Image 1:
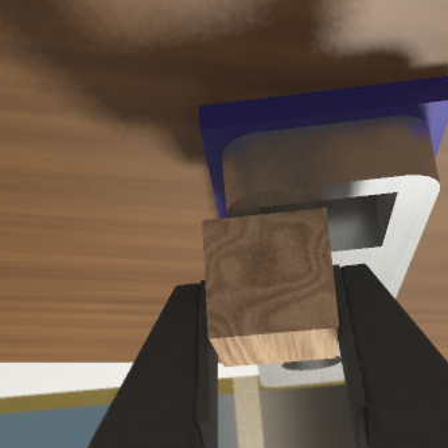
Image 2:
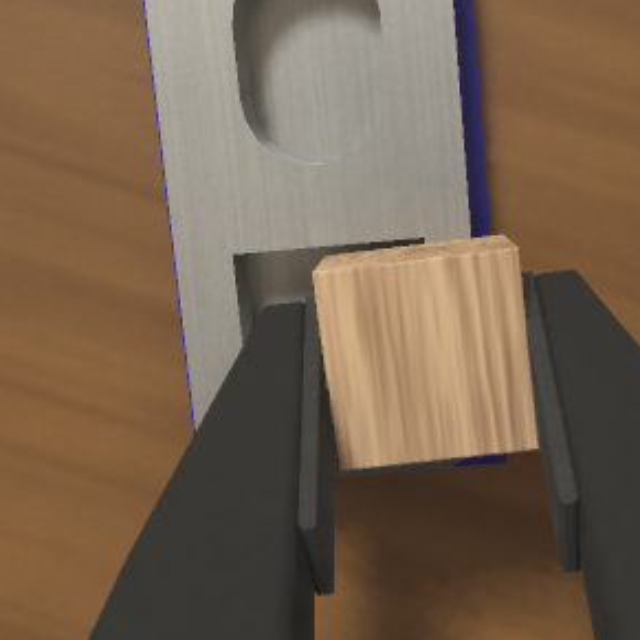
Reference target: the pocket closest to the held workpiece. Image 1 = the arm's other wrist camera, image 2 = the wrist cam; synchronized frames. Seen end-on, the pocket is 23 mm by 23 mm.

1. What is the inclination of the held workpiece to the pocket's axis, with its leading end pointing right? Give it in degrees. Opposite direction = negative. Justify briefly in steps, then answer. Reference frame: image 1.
Leading end at (267,237)
20 mm back along its center line: (276,344)
If it were straight, that would be at (278,344)
The difference has a component of 2.8 px left
At about 5.76 px/mm, that's 2.8 / 5.76 = 0.5 mm
Its rear end leans asin(0.5 / 20) = 1° that way, so its leading end points right
So: 1
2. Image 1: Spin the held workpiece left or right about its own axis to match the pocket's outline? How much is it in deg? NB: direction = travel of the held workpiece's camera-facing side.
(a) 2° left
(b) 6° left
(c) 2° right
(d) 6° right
c
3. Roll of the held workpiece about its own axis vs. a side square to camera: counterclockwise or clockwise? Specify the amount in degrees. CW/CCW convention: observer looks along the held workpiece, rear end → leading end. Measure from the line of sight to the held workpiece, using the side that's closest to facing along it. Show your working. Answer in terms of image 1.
Across its leading end, its midline runs from (210,243) to (325,232)
Square to the camera, that would run from (210,242) to (325,232)
So it's rolled about 2° counterclockwise
So: 2° counterclockwise
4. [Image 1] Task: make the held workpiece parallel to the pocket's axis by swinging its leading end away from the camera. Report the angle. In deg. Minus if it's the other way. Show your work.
Leading end at (267,237)
20 mm back along its center line: (276,344)
If it were straight, that would be at (278,344)
The difference has a component of 0.3 px away from the camera
At about 1.55 px/mm, that's 0.3 / 1.55 = 0.2 mm
Its rear end leans asin(0.2 / 20) = 1° that way, so its leading end points toward the camera
So: 1
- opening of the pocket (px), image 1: (325,228)
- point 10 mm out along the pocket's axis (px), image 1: (332,280)
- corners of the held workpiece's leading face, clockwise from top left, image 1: (201,220), (326,207), (325,253), (217,264)
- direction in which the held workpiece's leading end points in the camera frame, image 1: [-0.06, -0.95, 0.30]
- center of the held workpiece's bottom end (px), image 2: (423,332)
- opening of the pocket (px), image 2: (336,340)
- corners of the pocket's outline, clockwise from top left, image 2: (232,254), (423,237), (439,426), (252,440)
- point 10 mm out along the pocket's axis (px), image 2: (329,355)
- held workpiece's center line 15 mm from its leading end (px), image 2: (425,352)
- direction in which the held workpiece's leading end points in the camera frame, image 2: [0.05, -0.16, 0.99]
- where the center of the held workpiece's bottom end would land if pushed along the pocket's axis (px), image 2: (423,331)
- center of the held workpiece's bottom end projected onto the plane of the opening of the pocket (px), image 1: (267,235)
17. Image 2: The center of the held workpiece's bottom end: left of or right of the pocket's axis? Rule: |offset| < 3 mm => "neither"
right
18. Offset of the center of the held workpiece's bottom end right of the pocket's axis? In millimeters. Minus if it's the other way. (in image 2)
10.5
